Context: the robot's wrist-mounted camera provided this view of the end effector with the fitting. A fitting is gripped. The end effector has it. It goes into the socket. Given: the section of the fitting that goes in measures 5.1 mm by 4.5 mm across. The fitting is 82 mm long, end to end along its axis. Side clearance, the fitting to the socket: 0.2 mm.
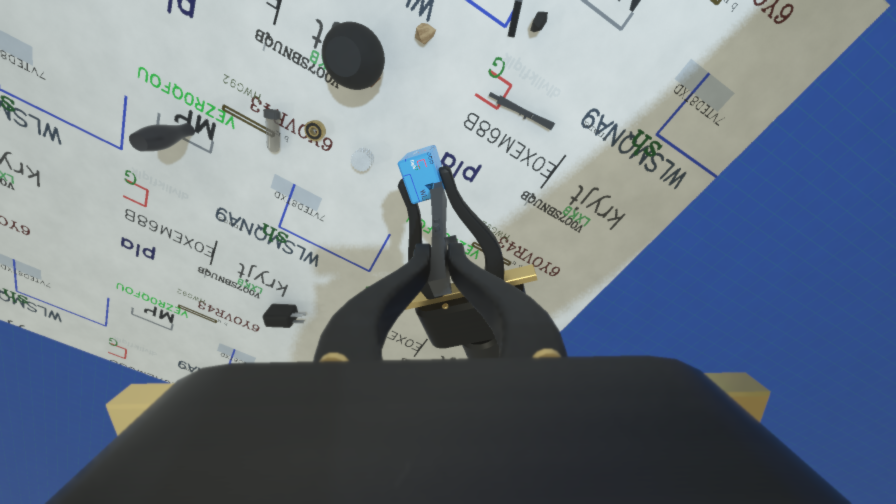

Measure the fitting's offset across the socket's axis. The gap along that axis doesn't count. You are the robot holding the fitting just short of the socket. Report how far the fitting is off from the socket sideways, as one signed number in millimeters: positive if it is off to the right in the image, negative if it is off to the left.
+6.2 mm
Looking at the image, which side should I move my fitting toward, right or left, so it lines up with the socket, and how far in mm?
Left, 6.2 mm
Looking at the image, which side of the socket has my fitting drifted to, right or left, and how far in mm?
Right, 6.2 mm
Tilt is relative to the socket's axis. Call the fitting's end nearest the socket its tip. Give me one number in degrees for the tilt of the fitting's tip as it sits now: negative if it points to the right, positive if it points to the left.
+5°
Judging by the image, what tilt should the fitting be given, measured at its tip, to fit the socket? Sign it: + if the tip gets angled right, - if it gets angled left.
5°
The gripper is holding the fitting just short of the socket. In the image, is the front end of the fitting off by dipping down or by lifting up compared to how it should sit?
up
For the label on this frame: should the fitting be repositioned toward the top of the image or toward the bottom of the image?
Bottom
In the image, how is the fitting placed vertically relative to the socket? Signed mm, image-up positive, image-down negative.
+4.1 mm
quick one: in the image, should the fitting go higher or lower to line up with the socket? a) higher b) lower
b
